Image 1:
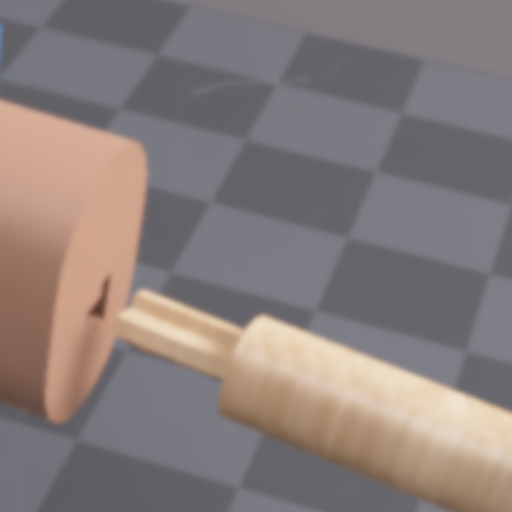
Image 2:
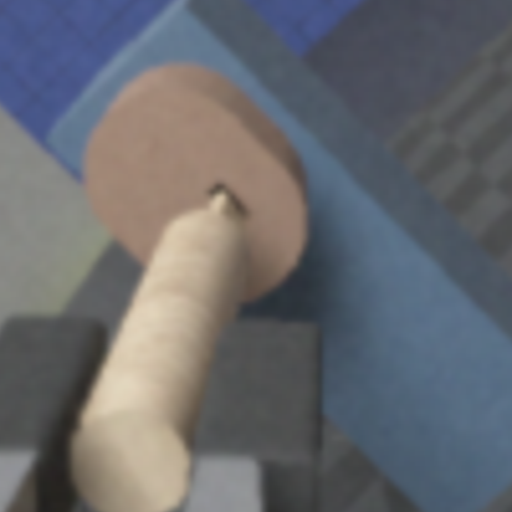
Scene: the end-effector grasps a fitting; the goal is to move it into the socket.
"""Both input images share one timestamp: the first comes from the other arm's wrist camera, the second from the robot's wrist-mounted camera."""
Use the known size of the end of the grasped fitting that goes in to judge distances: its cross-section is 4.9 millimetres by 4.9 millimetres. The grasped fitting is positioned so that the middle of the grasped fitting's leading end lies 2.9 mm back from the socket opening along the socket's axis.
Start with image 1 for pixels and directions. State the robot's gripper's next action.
Tilt the fitting's back end 3° up in the image and 3° farther from the camera, pivoting on its tip. Twist it 17° counterclockwise, as seen from its back end. Then push it straight in.
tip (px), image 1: [124, 318]
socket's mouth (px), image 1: [96, 309]
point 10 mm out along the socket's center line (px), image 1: [194, 342]
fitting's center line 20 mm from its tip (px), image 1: [318, 397]
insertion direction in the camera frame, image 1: [-0.89, -0.34, 0.31]
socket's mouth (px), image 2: [219, 212]
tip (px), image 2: [218, 218]
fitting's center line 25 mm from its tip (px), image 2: [190, 294]
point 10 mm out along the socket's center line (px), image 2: [213, 234]
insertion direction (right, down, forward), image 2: [-0.02, -0.27, 0.96]
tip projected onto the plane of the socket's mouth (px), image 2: [219, 212]
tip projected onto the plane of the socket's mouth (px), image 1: [96, 309]

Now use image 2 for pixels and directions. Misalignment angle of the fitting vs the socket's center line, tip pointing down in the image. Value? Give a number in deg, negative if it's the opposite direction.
-4

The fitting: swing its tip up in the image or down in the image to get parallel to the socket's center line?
down
